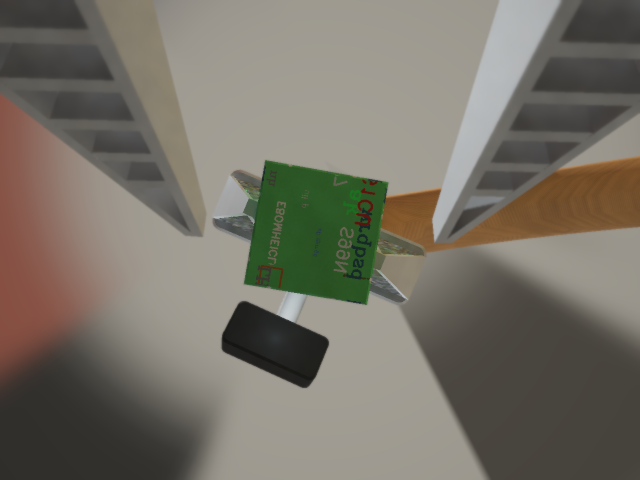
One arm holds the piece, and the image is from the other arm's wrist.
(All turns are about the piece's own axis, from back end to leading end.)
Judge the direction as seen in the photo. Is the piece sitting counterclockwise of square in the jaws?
Yes
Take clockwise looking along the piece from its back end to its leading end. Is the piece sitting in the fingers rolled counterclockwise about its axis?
No
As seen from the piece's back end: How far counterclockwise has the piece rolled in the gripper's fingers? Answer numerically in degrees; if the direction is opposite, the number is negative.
-13
